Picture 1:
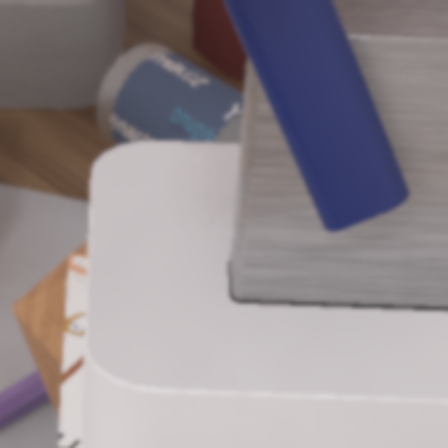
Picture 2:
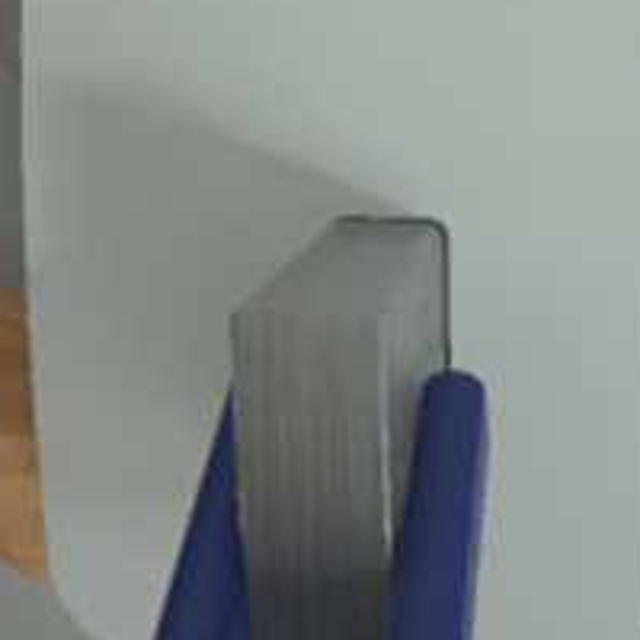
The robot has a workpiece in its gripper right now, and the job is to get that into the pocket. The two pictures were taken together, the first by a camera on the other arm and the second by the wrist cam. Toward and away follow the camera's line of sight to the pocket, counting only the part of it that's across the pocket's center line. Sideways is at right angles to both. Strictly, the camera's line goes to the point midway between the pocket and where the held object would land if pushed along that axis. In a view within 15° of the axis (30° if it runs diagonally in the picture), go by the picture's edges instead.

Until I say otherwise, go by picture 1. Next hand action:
It's lined up and straight, so push it straight in.
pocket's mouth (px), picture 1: (341, 284)
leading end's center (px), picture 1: (341, 281)
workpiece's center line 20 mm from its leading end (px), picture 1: (357, 164)
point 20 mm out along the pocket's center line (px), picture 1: (358, 166)
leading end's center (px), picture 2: (388, 372)
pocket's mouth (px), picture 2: (391, 371)
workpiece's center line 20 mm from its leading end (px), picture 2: (358, 426)
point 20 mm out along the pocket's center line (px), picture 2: (360, 424)
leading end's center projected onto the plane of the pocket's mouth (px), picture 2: (388, 371)
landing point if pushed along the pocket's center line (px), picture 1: (341, 283)
